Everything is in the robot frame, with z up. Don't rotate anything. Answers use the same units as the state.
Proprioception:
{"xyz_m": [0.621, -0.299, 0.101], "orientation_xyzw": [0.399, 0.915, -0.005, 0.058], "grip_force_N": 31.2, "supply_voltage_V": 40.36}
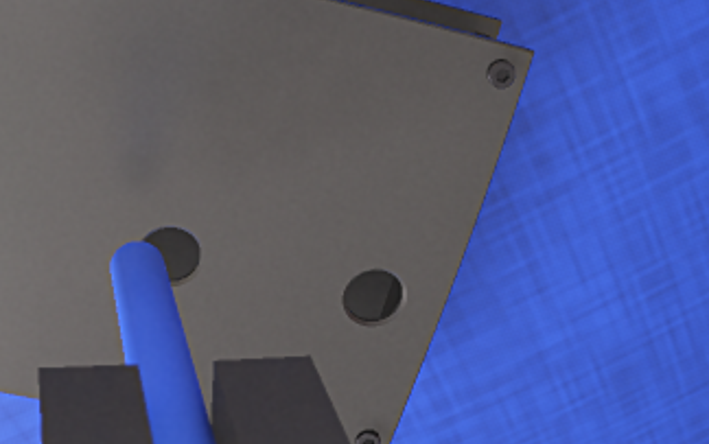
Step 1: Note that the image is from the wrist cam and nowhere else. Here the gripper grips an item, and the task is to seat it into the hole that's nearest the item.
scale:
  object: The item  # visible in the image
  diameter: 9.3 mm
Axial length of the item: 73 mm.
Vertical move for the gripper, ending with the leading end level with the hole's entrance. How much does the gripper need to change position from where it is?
[0.000, 0.000, -0.021]
